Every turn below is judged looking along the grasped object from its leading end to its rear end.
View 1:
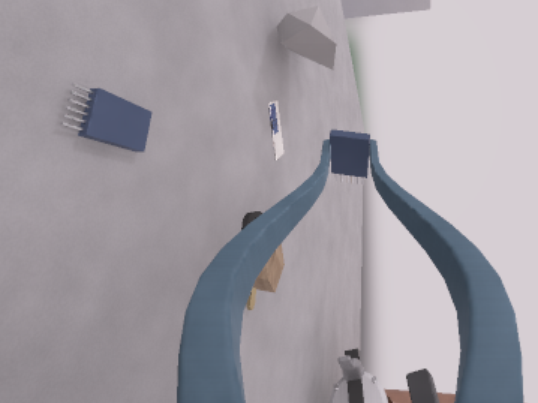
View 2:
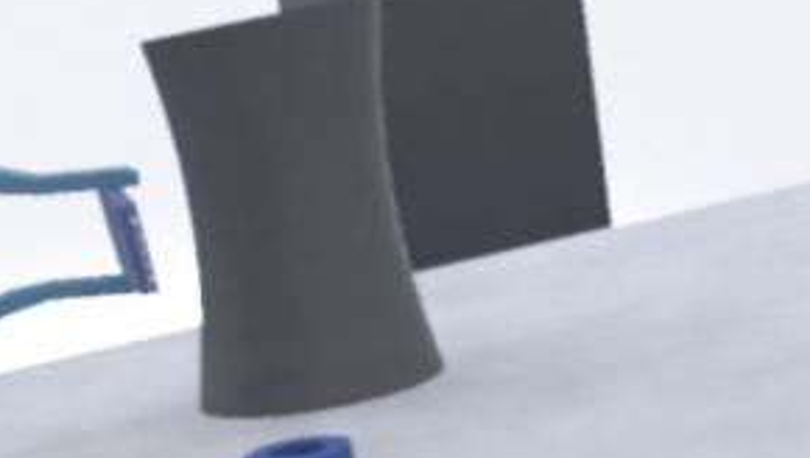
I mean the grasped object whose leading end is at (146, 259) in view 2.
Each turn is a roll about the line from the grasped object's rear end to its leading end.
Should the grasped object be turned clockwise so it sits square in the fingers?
yes

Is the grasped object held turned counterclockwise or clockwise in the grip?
counterclockwise
